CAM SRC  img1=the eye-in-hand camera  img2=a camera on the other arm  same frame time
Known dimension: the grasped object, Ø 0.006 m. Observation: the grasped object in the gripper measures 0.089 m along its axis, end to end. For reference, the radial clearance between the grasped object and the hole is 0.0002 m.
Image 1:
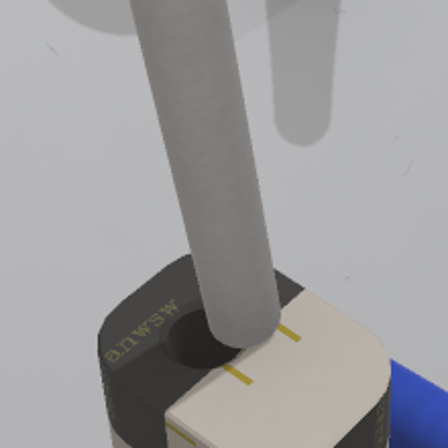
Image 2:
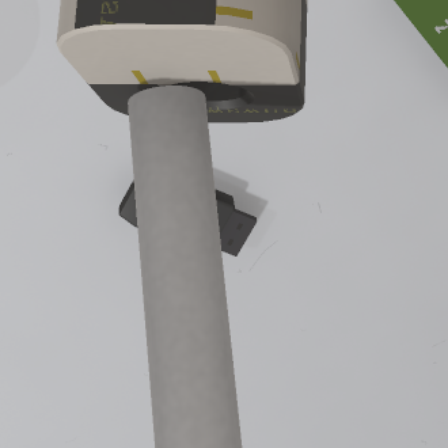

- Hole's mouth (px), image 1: x=205, y=333
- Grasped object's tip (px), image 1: x=244, y=316
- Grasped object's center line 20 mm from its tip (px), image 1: x=215, y=177
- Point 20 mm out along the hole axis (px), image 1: x=190, y=163
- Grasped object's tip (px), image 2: x=167, y=100
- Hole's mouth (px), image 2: x=207, y=96
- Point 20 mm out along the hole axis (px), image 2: x=193, y=344
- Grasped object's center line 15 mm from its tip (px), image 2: x=183, y=283
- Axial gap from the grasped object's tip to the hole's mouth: 0.9 mm
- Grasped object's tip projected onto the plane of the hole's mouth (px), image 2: x=167, y=89
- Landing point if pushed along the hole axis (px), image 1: x=245, y=323
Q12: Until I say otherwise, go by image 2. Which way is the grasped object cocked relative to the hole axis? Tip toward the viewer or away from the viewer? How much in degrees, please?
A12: 5 degrees away
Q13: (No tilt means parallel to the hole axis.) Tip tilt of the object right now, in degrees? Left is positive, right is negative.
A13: +8°
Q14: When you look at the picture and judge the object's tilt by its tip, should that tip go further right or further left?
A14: The tip should go further right.
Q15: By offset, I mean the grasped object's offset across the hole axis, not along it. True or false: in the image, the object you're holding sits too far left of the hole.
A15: True
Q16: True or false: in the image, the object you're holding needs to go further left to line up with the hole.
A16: False
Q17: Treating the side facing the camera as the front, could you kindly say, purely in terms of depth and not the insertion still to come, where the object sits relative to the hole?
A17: In front of it
